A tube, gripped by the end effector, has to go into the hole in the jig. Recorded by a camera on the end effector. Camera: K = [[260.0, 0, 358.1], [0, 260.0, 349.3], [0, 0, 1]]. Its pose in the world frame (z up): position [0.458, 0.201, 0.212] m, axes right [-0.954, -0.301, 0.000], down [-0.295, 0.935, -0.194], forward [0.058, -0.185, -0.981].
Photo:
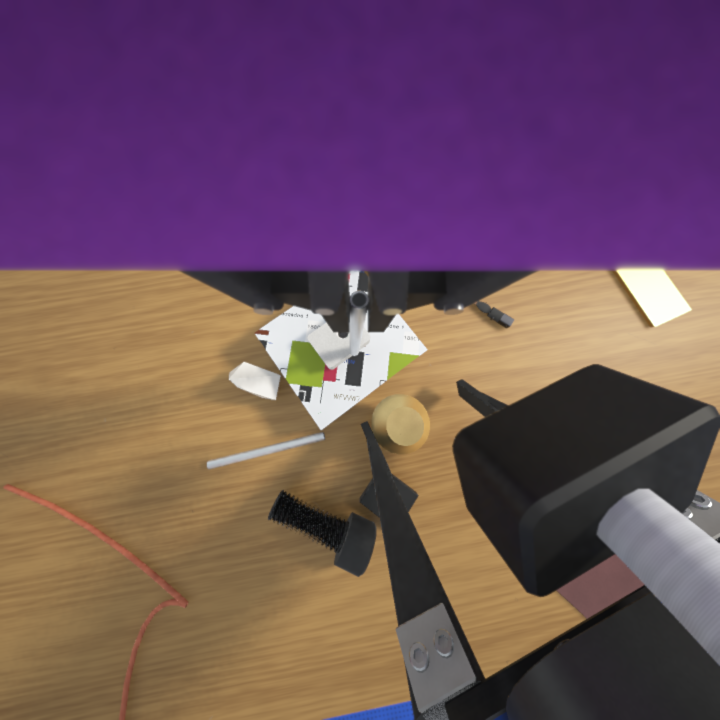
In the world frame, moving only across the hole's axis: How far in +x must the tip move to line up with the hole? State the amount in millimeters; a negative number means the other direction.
11
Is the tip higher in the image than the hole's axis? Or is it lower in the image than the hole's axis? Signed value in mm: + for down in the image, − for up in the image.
12
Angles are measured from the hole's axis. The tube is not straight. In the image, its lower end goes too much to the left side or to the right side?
left
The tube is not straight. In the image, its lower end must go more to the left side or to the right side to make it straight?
right
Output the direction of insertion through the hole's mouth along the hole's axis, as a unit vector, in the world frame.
[0.00, 0.00, -1.00]
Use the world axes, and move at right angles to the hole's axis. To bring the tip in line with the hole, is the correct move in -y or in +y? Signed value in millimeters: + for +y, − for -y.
-10
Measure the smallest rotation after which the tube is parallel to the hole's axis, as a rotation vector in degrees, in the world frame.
[-1, 2, 0]
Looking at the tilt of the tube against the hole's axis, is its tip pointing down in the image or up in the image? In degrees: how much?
0°
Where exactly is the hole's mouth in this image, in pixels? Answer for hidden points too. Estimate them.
(342, 332)
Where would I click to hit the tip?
(354, 350)
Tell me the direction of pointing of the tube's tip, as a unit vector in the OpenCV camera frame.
[-0.04, 0.20, 0.98]
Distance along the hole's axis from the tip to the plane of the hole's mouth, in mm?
Unclear at this size: about 0 to 13 mm. A closer look would help.
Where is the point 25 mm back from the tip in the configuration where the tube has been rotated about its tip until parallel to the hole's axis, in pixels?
(353, 342)
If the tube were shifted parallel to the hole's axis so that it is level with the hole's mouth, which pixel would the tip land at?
(354, 351)
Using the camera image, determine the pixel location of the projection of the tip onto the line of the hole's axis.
(342, 332)
